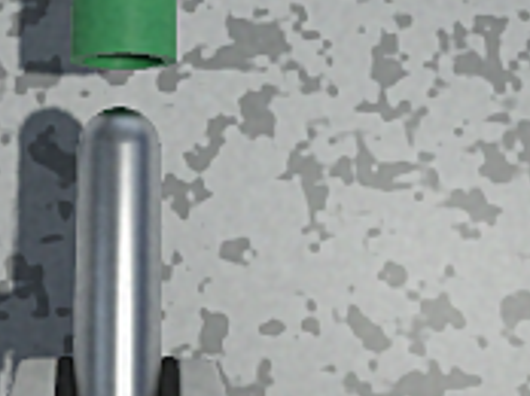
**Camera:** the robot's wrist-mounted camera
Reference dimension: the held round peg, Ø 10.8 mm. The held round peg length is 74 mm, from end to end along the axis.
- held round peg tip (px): [120, 107]
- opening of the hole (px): [123, 61]
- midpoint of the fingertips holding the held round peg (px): [117, 366]
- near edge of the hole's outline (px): [123, 53]
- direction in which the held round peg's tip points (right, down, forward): [0.01, -0.98, 0.22]
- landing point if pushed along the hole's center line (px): [120, 56]
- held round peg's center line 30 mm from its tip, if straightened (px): [118, 350]
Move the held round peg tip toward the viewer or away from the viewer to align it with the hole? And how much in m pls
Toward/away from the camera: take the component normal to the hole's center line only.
Hard to tell from this view: somewhere between 0.0020 m toward and 0.0080 m away. I'd look again from closer, or from another side.
